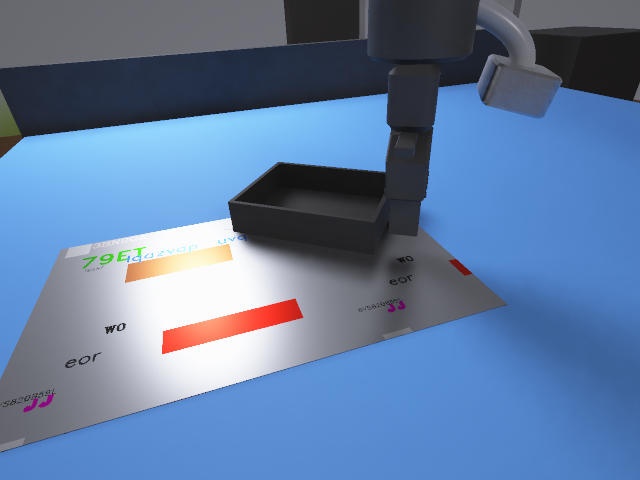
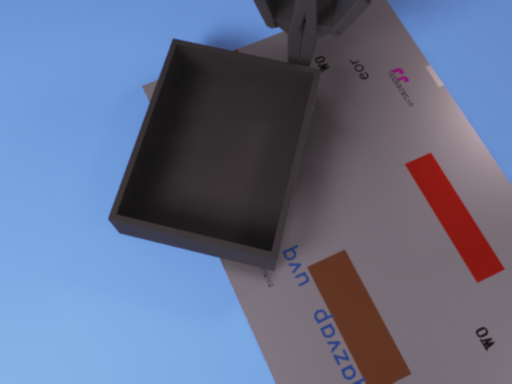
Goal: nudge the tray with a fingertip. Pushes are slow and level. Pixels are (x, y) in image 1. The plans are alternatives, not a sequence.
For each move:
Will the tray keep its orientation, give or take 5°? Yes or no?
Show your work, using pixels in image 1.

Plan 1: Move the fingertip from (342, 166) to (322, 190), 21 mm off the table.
Center of mass: (319, 206)
Looking along the push, its line passes 2 mm right of the center of mass.
That leaves almost no lever to turn it.
Answer: Yes

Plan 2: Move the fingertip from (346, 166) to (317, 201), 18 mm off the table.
Center of mass: (319, 206)
The line of the push goes through the center of mass.
That leaves almost no lever to turn it.
Answer: Yes
